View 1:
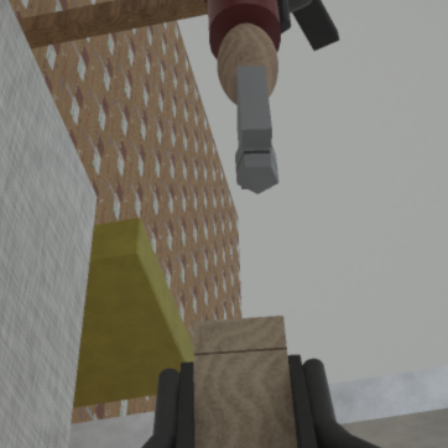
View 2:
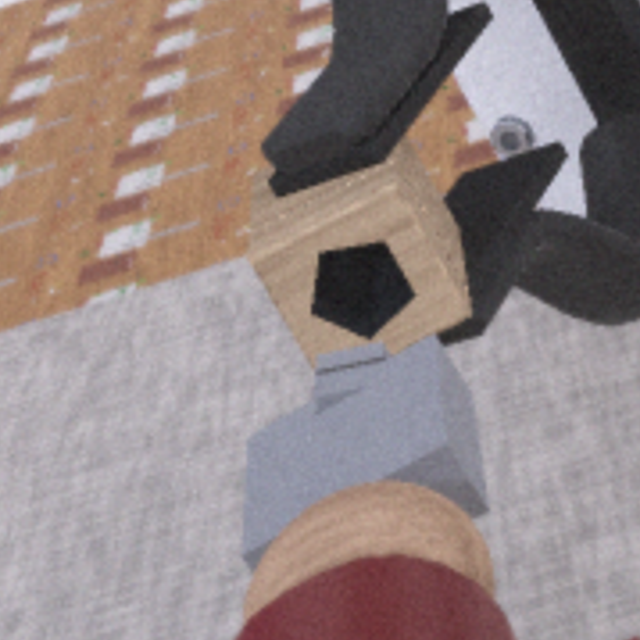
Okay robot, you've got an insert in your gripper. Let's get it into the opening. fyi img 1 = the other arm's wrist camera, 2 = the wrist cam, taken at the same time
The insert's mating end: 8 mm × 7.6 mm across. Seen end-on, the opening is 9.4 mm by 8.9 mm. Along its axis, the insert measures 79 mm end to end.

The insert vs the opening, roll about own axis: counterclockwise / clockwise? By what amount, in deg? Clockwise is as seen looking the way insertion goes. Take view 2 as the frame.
Counterclockwise, 2°
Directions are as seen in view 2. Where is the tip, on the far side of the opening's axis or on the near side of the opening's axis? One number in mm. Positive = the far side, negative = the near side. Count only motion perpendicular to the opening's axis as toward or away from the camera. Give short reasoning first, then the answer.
View 2: tip at (359, 387), opening at (360, 288)
View 1: tip at (258, 179), opening at (239, 344)
Let g be the gap along the axis, d the offset away from view 2's camera, and s the offset to the right in view 2
s ≈ -0.4 mm
In view 2 it looks 7.3 mm out along the axis: 0.35 g + 0.94 d = 7.3
In view 1 it looks 30.3 mm out along the axis: 0.81 g - 0.26 d + 0.53 s = 30.3
Solving: g = 35.9 mm, d = -5.6 mm
=> -5.6
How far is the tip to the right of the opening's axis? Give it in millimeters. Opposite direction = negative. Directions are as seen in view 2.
-0.4
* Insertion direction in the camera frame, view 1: [0.07, 0.68, -0.73]
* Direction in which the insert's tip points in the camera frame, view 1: [0.07, 0.68, -0.73]
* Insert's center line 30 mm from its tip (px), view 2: (366, 568)
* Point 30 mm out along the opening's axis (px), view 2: (366, 425)
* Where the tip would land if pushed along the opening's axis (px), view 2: (353, 227)
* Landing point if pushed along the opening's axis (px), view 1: (272, 334)
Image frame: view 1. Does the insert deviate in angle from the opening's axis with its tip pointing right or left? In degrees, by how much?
0°
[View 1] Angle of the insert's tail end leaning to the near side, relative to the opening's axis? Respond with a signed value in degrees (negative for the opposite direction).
0
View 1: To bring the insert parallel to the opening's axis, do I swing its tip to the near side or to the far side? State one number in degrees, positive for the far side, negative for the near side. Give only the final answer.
0
